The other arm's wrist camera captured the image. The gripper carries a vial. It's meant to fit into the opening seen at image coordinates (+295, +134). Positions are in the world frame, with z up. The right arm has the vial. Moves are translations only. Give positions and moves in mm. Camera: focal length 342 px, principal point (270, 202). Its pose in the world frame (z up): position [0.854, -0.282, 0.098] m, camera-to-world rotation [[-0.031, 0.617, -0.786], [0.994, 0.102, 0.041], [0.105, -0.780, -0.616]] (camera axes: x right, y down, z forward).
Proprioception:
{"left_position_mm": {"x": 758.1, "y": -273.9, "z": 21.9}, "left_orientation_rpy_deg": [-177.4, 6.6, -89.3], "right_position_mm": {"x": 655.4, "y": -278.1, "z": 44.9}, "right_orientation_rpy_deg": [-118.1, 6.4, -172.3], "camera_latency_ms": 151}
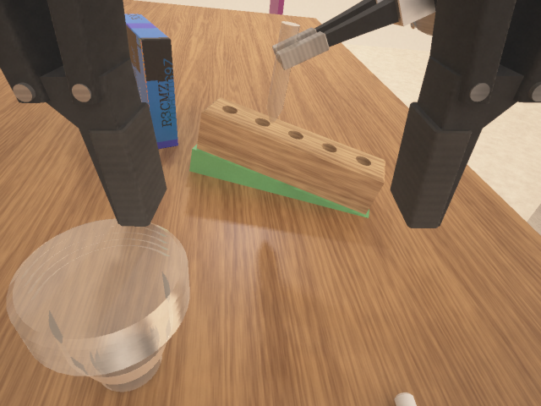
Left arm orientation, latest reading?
[-177.4, 6.6, -89.3]
